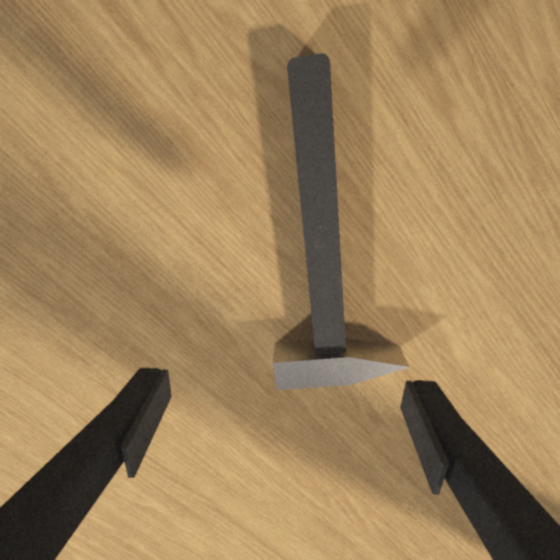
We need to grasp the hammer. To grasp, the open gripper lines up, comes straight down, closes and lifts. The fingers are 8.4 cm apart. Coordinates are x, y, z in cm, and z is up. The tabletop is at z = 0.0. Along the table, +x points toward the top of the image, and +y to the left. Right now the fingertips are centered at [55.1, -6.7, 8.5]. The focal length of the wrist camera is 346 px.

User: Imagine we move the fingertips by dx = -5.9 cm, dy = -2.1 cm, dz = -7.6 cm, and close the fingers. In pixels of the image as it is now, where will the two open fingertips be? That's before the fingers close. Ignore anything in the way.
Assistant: [254, 376] and [388, 382]

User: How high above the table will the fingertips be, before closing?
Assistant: 1.0 cm

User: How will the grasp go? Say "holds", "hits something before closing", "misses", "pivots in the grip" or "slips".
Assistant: slips
